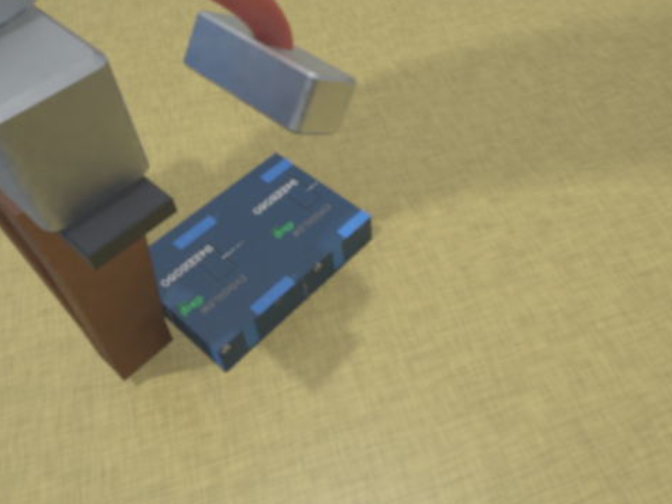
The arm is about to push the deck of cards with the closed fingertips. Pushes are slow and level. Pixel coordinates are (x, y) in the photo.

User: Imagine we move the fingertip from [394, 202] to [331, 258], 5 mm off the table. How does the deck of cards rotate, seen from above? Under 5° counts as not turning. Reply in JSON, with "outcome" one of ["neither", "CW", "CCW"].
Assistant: {"outcome": "CW"}
